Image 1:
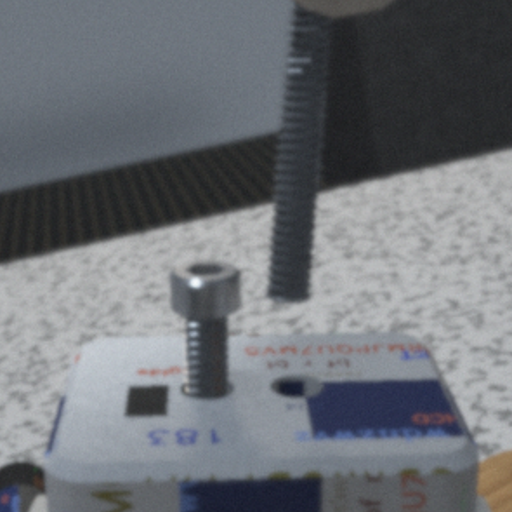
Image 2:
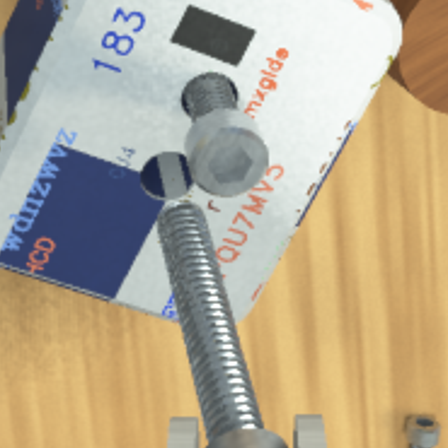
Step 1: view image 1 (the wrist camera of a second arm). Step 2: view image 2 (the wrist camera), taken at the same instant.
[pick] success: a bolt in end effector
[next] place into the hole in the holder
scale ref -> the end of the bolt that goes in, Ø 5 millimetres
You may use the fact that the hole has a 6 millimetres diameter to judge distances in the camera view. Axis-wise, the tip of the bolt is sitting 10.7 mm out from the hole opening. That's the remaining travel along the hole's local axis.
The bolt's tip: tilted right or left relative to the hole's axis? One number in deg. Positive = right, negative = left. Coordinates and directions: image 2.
-1
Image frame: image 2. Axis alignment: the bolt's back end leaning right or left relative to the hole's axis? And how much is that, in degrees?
1° right
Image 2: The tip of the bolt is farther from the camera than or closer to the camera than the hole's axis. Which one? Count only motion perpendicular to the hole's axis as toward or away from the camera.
closer
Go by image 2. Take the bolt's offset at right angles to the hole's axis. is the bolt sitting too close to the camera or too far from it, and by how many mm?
too close to the camera, 1.3 mm
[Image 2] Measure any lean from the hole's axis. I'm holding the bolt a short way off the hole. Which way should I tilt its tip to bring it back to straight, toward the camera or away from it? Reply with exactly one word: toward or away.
away
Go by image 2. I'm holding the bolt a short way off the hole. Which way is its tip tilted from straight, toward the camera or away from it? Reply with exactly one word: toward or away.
toward
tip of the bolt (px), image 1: (287, 298)
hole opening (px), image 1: (296, 386)
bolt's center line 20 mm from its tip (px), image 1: (302, 112)
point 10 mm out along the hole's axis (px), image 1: (297, 301)
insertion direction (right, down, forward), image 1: [0.00, 0.95, 0.31]
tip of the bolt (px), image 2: (180, 219)
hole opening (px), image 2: (168, 176)
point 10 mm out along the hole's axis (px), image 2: (180, 226)
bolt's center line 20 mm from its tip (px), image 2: (216, 358)
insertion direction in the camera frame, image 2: [-0.15, -0.41, 0.90]
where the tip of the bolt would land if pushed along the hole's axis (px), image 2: (167, 165)
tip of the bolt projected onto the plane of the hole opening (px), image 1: (287, 388)
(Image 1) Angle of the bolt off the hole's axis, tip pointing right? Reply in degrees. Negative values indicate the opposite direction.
-4
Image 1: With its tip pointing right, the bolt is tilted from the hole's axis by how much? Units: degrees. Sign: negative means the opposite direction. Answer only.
-4
